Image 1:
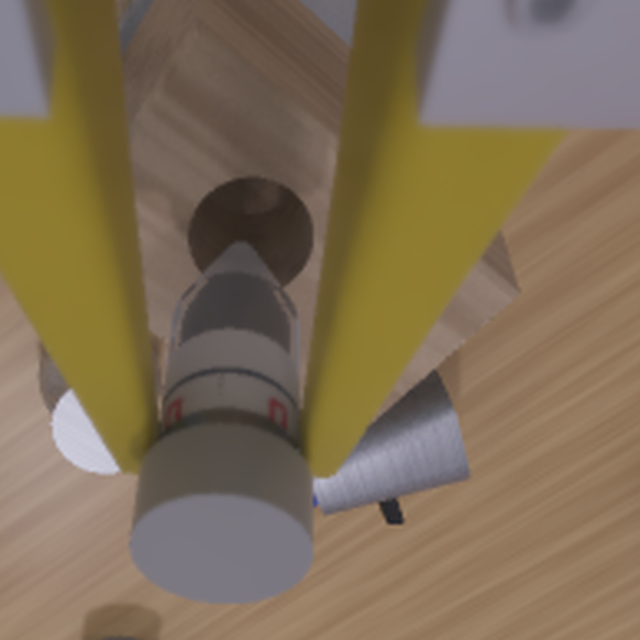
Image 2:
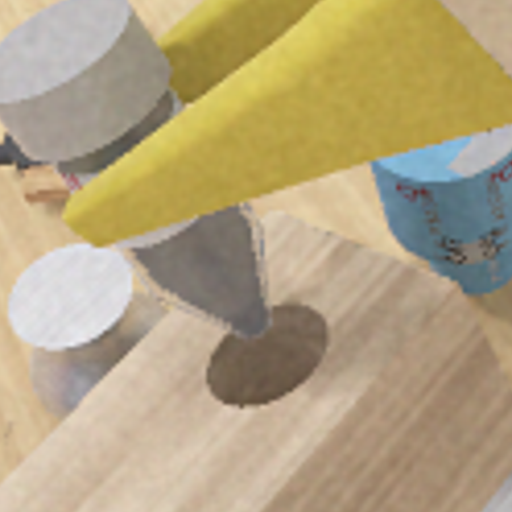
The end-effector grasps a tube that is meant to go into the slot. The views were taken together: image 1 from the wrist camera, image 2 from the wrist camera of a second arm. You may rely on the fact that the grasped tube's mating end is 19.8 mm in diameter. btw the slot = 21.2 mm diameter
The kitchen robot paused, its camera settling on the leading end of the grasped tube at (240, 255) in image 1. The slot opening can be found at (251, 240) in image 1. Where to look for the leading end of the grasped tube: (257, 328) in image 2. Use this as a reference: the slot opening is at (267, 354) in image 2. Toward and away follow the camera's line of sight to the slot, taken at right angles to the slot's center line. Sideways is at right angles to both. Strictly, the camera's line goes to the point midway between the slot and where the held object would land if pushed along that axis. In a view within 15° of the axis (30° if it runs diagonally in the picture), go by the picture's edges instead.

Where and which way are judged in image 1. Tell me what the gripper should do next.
Tilt the tube's rear end 2 degrees right and 4 degrees closer to the camera, pivoting on its leading end. Shift the tube 1.8 mm right. Then guide it straight in.
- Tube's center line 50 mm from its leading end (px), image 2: (94, 102)
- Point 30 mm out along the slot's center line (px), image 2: (186, 229)
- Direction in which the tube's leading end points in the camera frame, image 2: [0.34, 0.74, 0.58]
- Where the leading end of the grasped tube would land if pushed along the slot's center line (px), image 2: (269, 345)
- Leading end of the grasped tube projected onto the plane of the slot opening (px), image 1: (240, 240)
